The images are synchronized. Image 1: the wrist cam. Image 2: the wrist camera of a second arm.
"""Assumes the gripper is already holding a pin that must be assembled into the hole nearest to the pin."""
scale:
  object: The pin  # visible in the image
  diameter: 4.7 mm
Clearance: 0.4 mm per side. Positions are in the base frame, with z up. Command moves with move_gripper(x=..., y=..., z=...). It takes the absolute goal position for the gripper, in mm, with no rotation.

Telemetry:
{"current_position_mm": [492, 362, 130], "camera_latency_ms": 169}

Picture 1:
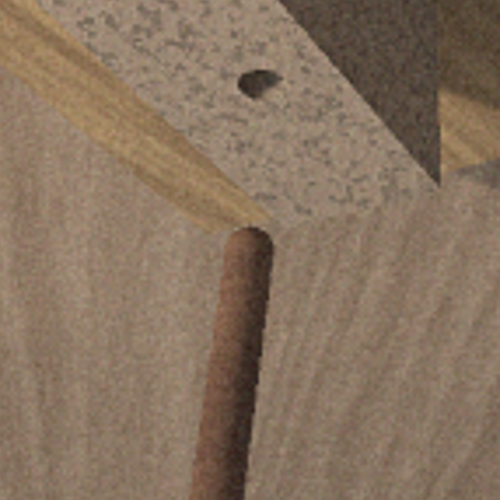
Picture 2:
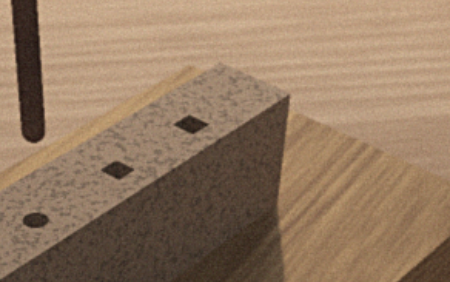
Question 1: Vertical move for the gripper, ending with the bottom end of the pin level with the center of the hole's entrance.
move_gripper(x=492, y=362, z=112)

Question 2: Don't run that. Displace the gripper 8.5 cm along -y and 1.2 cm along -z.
move_gripper(x=492, y=277, z=118)

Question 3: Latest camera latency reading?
169 ms
